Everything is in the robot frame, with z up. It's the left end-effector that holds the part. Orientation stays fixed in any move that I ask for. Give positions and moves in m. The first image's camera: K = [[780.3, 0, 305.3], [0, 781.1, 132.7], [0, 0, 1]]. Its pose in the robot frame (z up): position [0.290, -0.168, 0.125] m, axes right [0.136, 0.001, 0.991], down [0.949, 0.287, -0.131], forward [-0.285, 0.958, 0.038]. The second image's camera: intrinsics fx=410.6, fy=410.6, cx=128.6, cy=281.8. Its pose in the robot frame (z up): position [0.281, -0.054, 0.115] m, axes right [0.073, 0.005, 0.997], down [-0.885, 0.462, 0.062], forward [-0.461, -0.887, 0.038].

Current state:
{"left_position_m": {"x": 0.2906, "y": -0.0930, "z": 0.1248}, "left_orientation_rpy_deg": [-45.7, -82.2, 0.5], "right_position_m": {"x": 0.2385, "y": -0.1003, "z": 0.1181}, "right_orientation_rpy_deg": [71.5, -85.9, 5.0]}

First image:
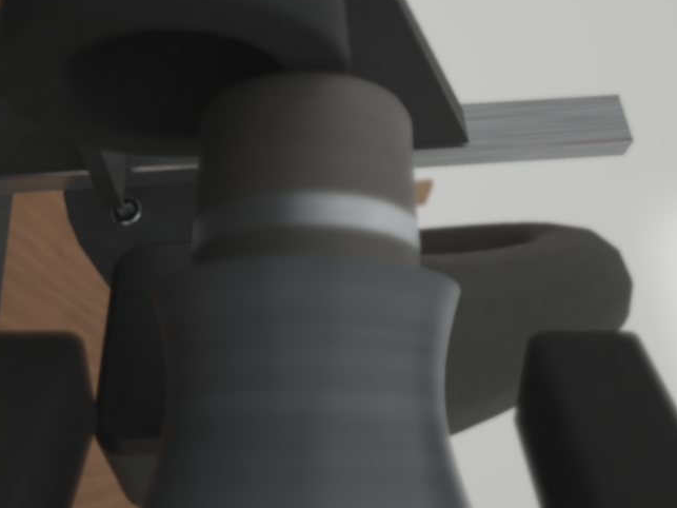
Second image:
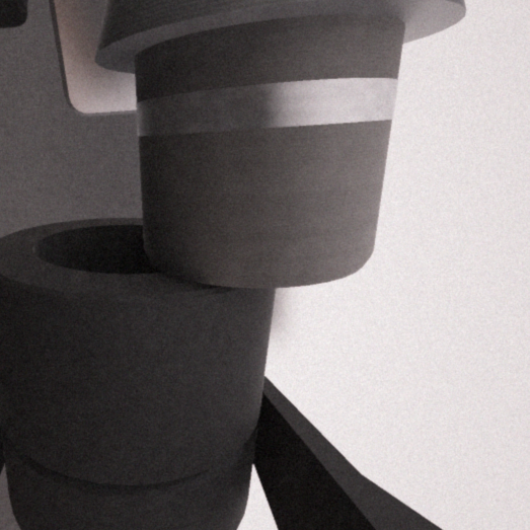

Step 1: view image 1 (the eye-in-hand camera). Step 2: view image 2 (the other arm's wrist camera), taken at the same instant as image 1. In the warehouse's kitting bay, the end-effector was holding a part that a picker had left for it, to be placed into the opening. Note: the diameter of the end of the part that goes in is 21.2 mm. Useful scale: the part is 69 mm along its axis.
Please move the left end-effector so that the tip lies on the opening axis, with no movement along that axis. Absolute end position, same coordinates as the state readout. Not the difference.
{"x": 0.2889, "y": -0.0995, "z": 0.1128}
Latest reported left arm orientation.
[-45.7, -82.2, 0.5]
